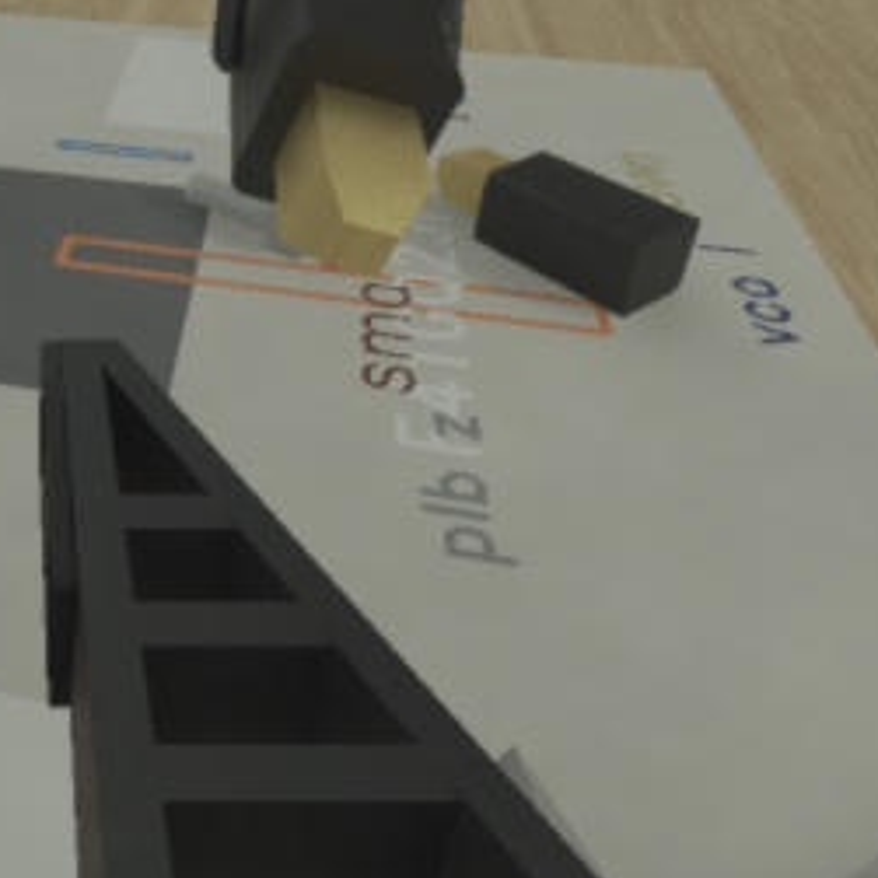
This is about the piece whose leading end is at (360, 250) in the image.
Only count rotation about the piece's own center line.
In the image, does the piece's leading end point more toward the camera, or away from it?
toward
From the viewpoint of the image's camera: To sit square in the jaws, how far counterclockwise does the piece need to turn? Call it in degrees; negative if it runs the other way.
18
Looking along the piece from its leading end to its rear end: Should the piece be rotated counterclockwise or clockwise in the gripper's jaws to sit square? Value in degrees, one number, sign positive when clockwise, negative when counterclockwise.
-18
